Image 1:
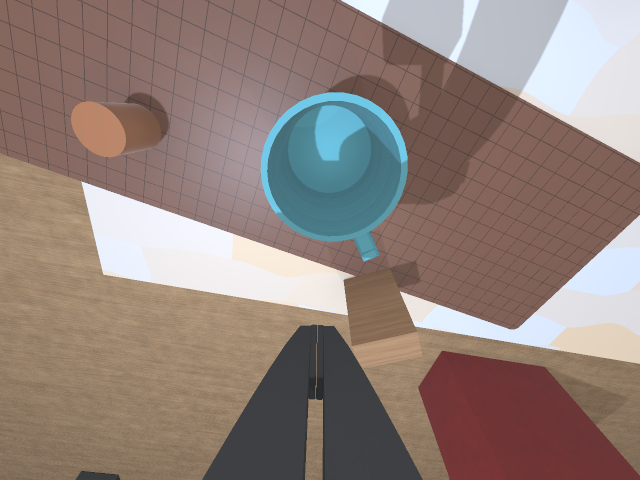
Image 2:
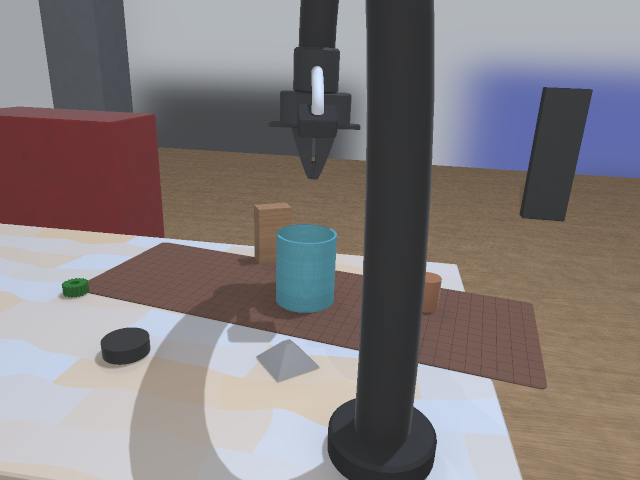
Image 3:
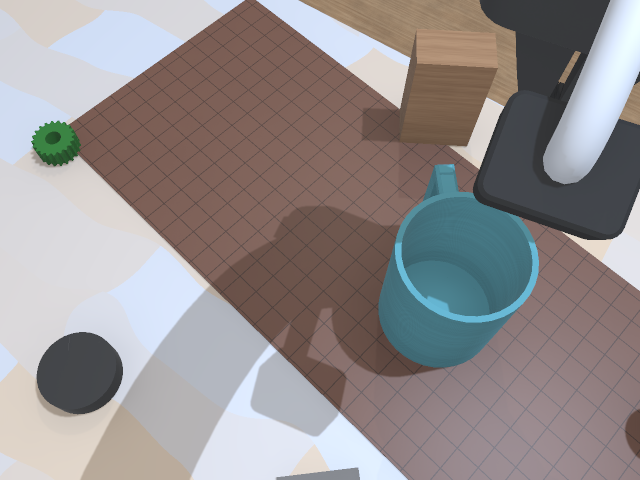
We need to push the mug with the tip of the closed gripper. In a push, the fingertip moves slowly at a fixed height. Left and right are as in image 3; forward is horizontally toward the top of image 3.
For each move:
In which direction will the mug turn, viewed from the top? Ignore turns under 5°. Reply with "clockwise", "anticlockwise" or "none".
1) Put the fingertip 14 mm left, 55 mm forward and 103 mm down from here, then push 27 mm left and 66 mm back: anticlockwise
